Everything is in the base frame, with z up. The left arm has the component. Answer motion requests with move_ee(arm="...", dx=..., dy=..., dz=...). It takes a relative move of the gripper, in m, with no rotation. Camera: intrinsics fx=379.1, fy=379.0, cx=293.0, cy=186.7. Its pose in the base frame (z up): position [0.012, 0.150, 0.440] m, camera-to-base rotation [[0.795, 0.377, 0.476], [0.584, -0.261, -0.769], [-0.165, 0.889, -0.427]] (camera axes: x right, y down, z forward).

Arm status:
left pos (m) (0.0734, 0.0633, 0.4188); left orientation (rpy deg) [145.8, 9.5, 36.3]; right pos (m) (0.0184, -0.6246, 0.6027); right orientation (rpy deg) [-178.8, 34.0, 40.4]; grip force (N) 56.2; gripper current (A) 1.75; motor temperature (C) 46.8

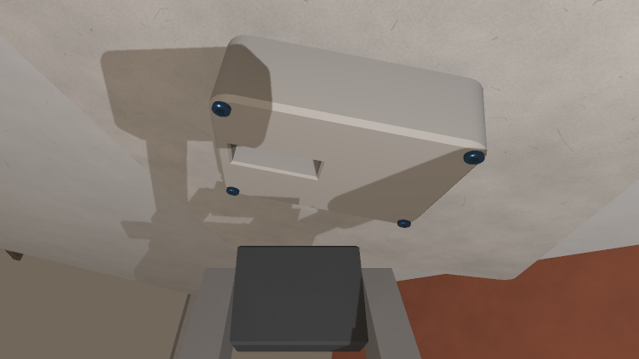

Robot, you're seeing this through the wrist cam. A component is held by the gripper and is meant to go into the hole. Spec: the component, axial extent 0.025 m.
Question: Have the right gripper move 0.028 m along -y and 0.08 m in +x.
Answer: move_ee(arm="right", dx=0.0800, dy=-0.0280, dz=0.0000)

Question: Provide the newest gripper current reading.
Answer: 1.75 A
